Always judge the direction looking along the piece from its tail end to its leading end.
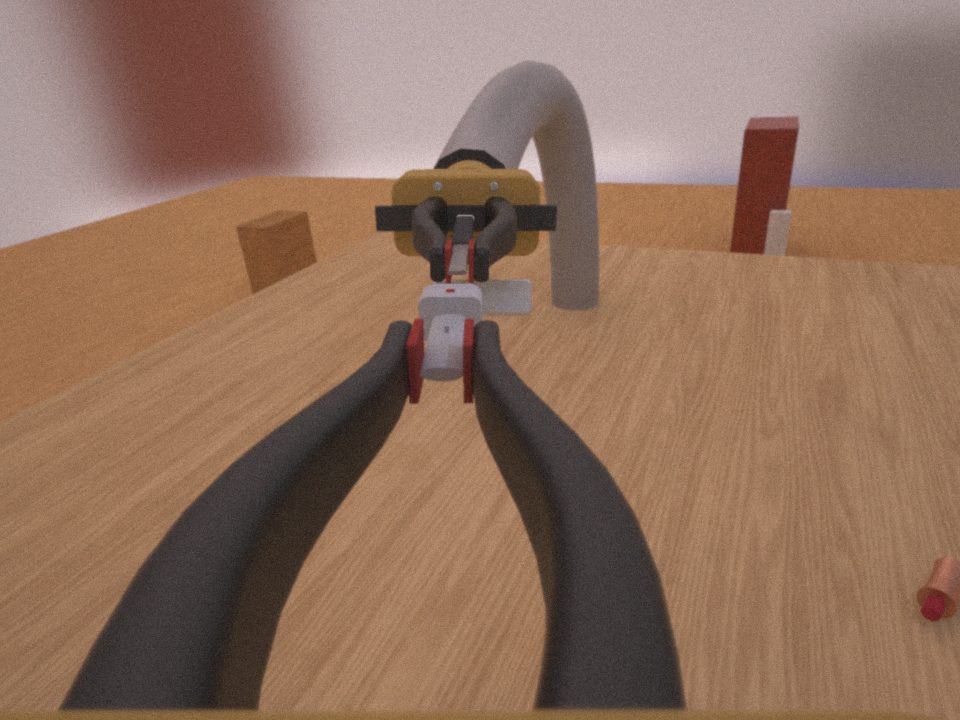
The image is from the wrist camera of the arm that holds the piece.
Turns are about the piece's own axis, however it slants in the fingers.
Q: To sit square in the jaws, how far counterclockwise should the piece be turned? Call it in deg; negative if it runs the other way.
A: 0
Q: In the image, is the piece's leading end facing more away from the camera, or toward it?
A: Away
